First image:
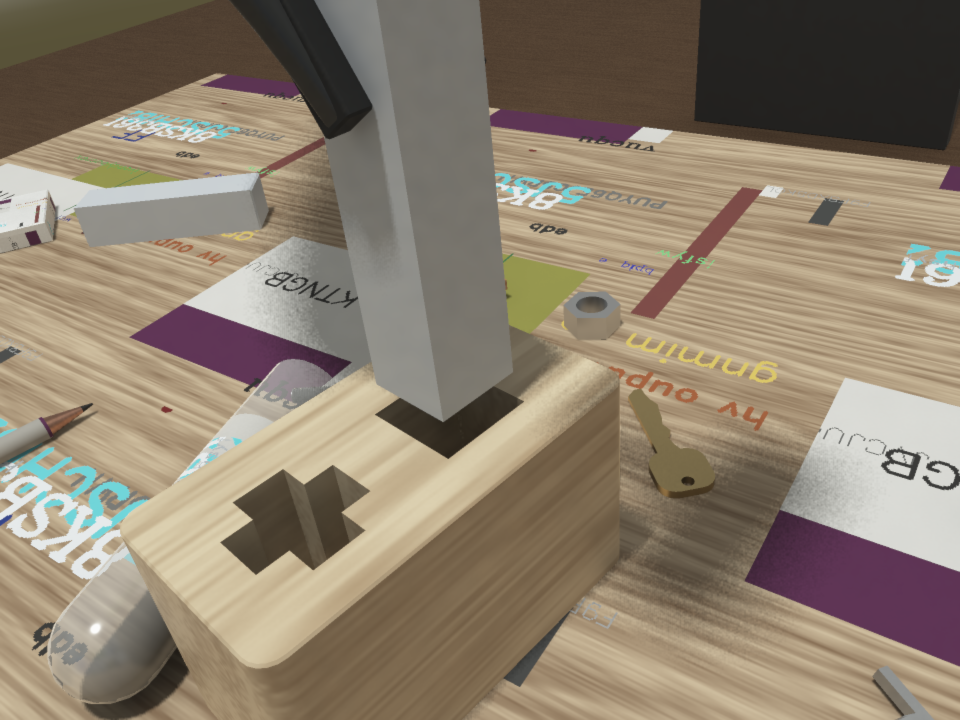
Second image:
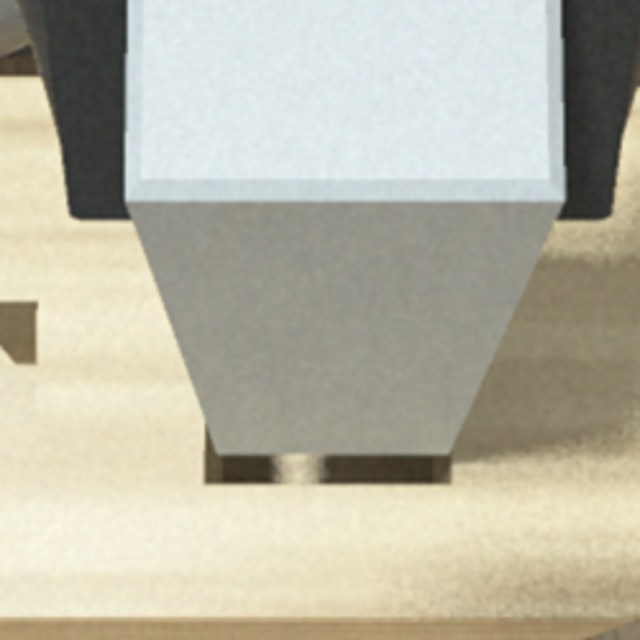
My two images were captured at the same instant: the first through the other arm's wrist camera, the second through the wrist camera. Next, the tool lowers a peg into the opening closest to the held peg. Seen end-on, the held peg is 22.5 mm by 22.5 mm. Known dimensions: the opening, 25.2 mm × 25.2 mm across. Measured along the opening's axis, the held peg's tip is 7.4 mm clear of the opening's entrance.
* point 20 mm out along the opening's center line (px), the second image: (328, 322)

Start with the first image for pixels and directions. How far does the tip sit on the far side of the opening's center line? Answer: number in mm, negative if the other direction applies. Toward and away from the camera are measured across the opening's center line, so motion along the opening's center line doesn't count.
0.8

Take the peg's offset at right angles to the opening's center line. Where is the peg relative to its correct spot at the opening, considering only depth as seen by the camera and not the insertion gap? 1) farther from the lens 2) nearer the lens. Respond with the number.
1
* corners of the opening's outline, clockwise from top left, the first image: (374, 414), (450, 364), (524, 401), (448, 459)
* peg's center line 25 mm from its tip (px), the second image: (334, 284)
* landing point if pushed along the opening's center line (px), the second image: (332, 357)
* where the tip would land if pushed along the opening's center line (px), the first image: (448, 406)
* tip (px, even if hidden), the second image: (332, 342)
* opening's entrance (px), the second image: (328, 363)
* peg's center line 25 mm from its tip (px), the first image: (430, 288)
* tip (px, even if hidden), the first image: (444, 381)
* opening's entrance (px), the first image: (449, 408)
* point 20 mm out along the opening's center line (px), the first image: (438, 338)
